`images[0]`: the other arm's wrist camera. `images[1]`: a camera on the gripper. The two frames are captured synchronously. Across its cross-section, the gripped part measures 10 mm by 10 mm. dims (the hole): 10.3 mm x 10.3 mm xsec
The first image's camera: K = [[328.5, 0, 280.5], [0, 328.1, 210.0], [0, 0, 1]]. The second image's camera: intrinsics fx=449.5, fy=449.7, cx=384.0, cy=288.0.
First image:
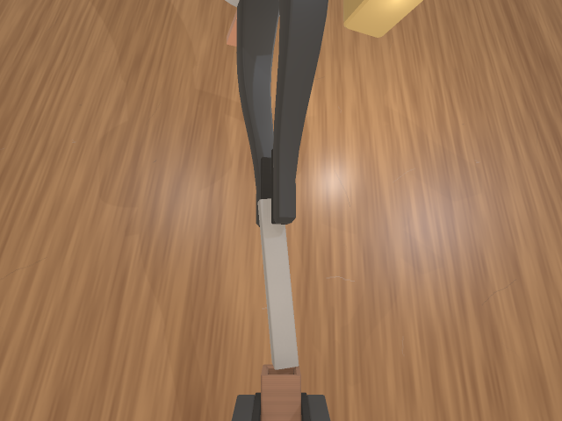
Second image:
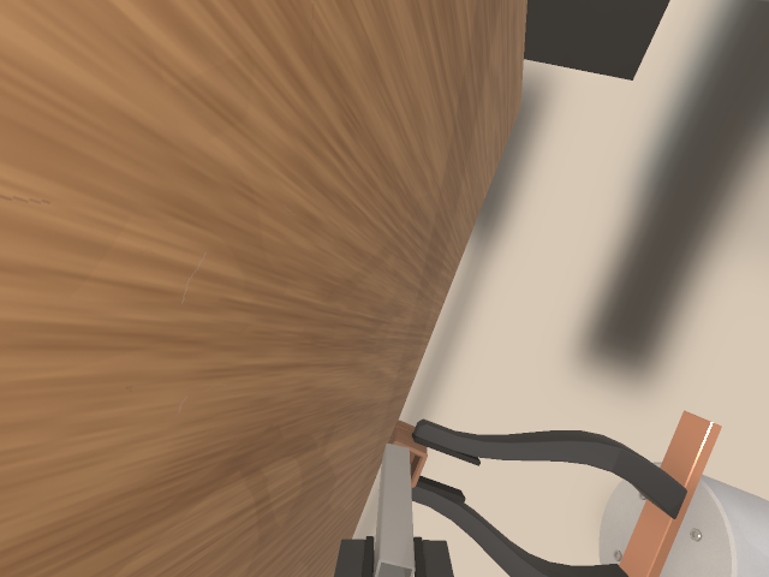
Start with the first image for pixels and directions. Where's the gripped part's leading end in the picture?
[285, 363]
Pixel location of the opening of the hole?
[280, 369]
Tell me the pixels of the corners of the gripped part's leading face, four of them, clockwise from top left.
[271, 361], [294, 358], [299, 366], [275, 370]
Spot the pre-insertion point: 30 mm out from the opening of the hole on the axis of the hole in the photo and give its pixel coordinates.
[280, 293]
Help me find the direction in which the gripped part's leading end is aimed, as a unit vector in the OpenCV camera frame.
[0.09, 0.99, -0.10]
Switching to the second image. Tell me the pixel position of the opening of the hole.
[404, 464]
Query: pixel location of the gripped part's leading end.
[395, 456]
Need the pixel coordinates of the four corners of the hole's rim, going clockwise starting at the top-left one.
[397, 448], [420, 458], [411, 480], [388, 470]
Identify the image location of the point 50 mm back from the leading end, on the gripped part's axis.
[394, 533]
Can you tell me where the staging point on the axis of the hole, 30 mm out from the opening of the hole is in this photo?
[402, 495]
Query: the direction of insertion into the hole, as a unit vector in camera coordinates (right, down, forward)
[0.07, 0.02, 1.00]
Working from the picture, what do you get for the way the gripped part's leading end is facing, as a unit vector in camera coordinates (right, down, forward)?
[0.03, -0.10, 0.99]
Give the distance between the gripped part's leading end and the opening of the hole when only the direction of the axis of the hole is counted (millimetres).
1.0 mm
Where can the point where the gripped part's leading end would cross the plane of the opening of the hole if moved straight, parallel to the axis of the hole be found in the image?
[395, 455]
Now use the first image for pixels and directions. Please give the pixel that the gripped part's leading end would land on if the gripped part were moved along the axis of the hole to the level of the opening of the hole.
[285, 366]
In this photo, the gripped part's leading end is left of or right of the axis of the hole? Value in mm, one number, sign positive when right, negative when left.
1.7
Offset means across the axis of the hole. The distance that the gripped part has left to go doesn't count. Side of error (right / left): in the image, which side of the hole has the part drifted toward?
Right
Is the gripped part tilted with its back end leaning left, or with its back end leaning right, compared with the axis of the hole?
left
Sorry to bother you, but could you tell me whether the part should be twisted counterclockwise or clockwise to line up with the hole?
Clockwise
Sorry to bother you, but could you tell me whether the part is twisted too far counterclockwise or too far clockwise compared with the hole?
Counterclockwise
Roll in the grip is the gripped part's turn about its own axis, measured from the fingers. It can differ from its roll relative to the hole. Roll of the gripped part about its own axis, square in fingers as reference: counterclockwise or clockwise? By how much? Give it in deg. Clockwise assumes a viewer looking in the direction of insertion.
clockwise, 13.0°
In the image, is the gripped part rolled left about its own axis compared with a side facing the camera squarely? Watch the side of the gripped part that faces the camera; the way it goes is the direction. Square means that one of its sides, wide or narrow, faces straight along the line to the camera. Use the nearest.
no
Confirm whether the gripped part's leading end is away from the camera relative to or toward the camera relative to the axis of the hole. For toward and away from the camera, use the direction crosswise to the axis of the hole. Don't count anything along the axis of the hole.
away
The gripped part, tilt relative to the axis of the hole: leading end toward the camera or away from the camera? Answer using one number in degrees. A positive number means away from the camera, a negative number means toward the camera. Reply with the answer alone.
4.7
